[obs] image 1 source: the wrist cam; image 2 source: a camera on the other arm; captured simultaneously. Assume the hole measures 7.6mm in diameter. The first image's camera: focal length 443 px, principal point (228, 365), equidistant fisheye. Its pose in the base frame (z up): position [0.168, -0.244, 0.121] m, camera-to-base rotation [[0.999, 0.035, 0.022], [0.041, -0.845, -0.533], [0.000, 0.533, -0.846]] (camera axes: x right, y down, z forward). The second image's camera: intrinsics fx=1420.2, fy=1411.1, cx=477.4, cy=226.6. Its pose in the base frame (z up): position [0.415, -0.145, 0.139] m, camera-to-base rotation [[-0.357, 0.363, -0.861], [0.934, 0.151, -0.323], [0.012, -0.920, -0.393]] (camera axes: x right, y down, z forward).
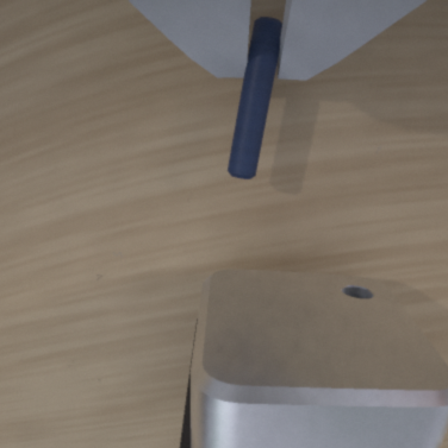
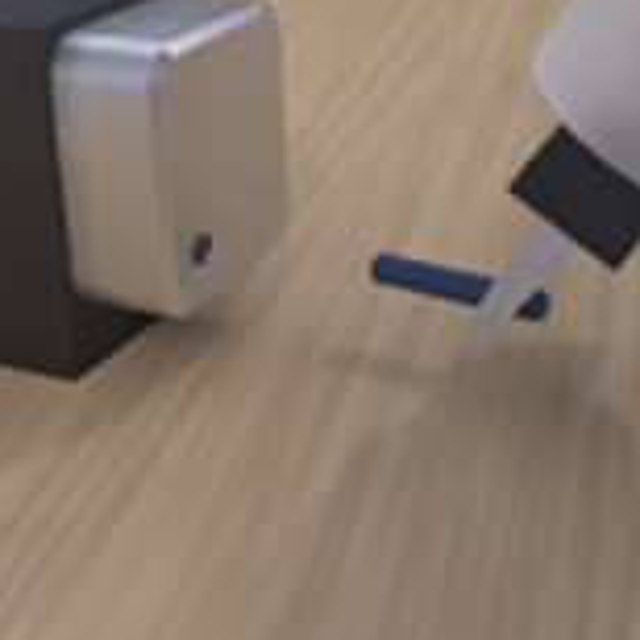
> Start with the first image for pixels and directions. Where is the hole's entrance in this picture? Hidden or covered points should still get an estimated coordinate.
(357, 291)

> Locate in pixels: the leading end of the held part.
(240, 177)

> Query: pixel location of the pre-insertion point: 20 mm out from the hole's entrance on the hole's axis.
(371, 209)

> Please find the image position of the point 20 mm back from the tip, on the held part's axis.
(255, 95)

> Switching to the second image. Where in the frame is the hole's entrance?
(202, 250)

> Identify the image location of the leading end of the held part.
(375, 266)

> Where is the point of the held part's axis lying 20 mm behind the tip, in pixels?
(460, 287)

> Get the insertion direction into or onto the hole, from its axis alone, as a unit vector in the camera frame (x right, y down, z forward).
[-0.93, -0.15, 0.32]

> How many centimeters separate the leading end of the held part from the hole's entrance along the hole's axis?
2.31 cm

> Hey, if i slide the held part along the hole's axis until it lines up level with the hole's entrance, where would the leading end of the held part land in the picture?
(276, 249)

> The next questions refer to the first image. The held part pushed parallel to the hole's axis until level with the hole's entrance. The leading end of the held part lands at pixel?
(236, 268)

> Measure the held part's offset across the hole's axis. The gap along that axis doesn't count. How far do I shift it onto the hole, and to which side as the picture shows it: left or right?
30.1 mm to the right

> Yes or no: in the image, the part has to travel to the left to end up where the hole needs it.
No

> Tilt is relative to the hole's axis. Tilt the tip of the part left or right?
Right

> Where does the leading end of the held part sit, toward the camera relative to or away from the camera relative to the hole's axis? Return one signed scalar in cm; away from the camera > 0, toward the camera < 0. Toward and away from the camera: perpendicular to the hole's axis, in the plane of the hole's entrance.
0.65
